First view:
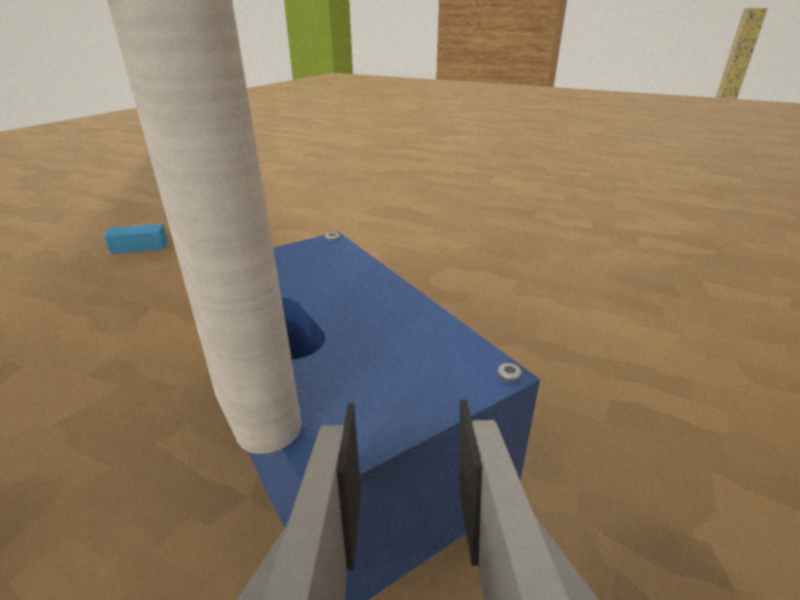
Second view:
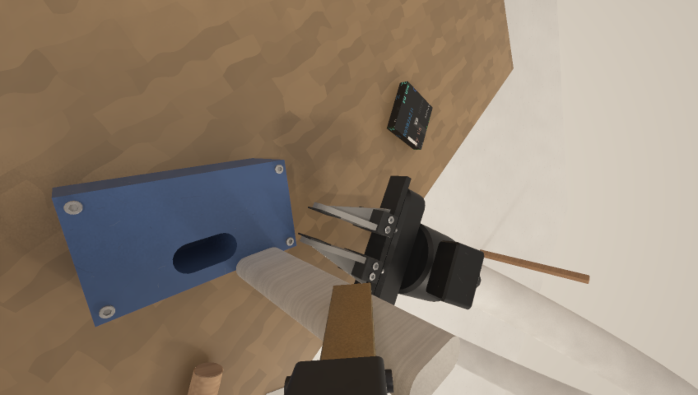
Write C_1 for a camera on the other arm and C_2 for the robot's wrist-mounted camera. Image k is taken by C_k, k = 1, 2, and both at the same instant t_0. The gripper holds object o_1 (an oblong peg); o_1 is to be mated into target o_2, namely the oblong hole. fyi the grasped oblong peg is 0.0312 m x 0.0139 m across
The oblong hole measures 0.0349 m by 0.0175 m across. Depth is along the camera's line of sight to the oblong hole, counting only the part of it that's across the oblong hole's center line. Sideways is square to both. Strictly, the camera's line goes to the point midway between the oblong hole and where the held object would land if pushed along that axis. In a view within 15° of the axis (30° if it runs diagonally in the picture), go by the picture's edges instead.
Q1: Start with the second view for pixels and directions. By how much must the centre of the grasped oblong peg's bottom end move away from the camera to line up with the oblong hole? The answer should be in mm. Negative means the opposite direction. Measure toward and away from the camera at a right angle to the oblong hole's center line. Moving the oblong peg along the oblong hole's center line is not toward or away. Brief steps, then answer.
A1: The second view: tip at (259, 262), oblong hole at (207, 252)
The first view: tip at (256, 405), oblong hole at (282, 325)
Let g be the gap along the axis, d the offset away from the second view's camera, and s the offset downward in the second view
s ≈ -11.0 mm
In the second view it looks 29.1 mm out along the axis: 0.41 g + 0.91 d + 0.06 s = 29.1
In the first view it looks -17.4 mm out along the axis: 0.83 g - 0.46 d + 0.31 s = -17.4
Solving: g = 1.0 mm, d = 32.2 mm
Final answer: -32.2
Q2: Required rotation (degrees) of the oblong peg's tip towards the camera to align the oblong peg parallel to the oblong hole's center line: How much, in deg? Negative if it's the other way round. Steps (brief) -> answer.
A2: If it were straight, the oblong peg would be seen about 33° from end-on
It's seen about 31° from end-on
Its rear end leans 33 - 31 = 2° towards the camera, so its tip points away from the camera
Final answer: 2
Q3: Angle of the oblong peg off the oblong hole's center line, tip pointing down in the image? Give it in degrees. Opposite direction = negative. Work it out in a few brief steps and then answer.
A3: Tip at (259, 262)
50 mm back along its center line: (302, 287)
If it were straight, that would be at (304, 286)
The difference has a component of 2.2 px down in the image
At about 1.99 px/mm, that's 2.2 / 1.99 = 1.1 mm
Its rear end leans asin(1.1 / 50) = 1° that way, so its tip points up in the image
Final answer: -1
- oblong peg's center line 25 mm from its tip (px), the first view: (235, 314)
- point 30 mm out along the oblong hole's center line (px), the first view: (268, 231)
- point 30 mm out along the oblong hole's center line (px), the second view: (228, 267)
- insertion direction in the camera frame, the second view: [-0.71, -0.11, 0.69]
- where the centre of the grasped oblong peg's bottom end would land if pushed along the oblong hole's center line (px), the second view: (259, 261)
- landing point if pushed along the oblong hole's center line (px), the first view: (257, 409)
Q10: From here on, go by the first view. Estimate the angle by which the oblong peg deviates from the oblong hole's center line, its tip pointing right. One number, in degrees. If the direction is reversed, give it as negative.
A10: 0
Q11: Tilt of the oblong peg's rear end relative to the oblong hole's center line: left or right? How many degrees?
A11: 0°
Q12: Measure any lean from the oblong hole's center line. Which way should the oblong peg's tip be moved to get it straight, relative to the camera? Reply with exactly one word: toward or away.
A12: away
